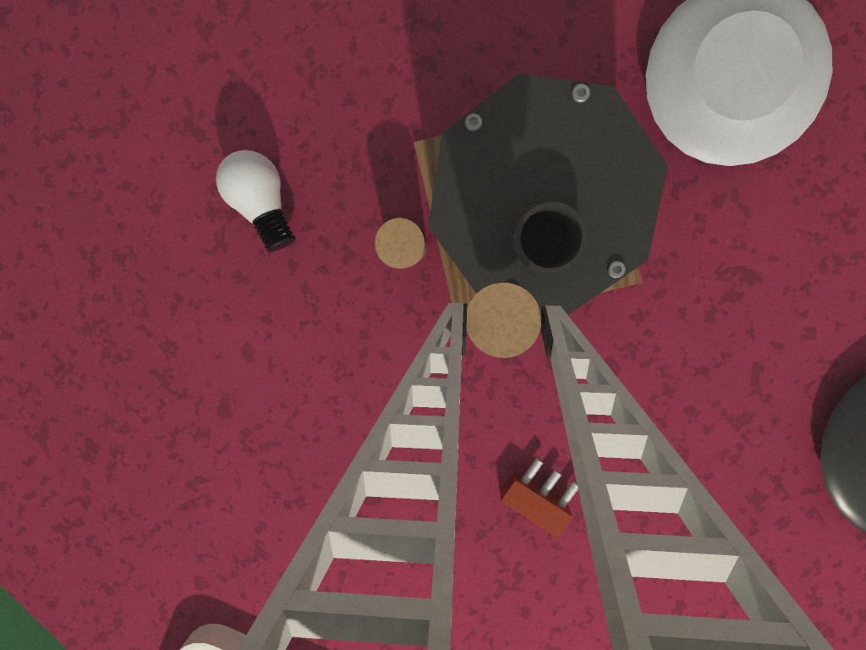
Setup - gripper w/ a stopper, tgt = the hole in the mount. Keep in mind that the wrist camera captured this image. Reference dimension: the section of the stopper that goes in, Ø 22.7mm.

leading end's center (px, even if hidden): [510, 313]
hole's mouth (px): [551, 237]
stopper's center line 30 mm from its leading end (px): [503, 319]
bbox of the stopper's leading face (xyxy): [484, 287, 537, 339]
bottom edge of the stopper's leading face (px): [509, 339]
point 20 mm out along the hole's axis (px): [560, 234]
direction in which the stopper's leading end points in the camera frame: [0.22, -0.09, 0.97]
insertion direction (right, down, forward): [0.08, -0.12, 0.99]
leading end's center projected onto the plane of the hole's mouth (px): [509, 313]
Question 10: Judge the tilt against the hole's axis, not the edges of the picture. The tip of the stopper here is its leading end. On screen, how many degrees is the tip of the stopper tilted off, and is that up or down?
2°, down
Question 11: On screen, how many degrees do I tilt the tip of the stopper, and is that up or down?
2°, up
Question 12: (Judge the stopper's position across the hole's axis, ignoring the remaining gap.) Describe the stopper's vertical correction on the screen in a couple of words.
Move it up
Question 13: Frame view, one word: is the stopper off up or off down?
down
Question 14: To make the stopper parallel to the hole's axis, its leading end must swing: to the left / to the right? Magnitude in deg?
left, 8°
